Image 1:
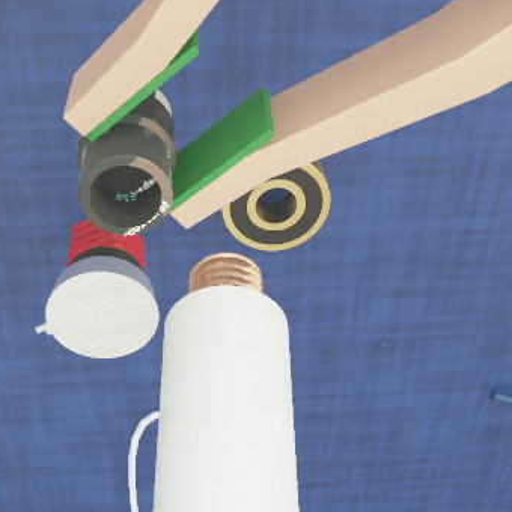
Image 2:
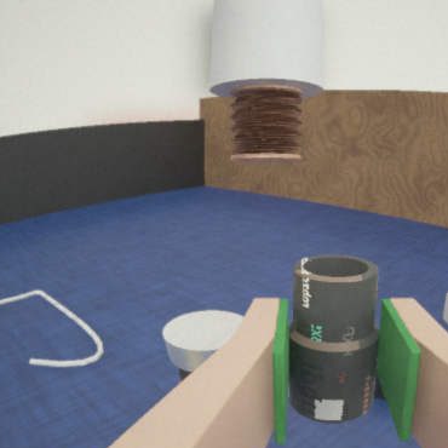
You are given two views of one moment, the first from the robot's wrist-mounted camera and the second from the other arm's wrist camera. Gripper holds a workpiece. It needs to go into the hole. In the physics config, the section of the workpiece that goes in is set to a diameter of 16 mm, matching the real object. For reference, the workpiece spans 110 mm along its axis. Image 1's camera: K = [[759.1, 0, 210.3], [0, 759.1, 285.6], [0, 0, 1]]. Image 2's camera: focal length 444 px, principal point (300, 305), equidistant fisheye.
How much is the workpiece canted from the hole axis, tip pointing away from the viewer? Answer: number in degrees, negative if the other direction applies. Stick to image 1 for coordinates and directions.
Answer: -4
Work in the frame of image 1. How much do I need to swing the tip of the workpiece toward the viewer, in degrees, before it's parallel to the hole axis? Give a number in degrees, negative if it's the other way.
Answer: -4
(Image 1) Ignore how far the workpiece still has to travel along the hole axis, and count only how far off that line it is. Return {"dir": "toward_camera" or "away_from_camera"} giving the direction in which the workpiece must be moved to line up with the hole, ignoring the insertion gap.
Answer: {"dir": "toward_camera"}
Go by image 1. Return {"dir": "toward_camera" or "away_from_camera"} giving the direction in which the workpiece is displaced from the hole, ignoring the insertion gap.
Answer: {"dir": "away_from_camera"}
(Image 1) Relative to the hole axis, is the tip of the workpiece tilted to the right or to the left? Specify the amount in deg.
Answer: Right, 5°
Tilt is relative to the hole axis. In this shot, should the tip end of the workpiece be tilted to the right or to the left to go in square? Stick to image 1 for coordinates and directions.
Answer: It should be tilted to the left.
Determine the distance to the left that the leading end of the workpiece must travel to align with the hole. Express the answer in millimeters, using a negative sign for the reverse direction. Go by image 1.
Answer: 22
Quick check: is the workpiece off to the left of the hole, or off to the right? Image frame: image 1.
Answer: It's off to the right.
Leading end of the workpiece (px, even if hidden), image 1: (226, 278)
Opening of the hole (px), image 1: (125, 197)
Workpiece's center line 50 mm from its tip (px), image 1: (225, 478)
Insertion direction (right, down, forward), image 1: [-0.07, -0.62, 0.78]
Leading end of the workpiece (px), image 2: (266, 161)
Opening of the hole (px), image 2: (335, 266)
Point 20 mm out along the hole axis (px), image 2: (337, 191)
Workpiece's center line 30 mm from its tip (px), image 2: (267, 30)
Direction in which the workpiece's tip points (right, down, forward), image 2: [-0.01, 0.96, 0.28]
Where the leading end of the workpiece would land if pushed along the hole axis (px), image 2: (268, 284)
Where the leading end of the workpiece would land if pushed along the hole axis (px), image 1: (215, 206)
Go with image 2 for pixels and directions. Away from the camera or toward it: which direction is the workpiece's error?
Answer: Toward the camera.
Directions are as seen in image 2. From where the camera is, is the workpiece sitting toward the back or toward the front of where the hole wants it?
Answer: front
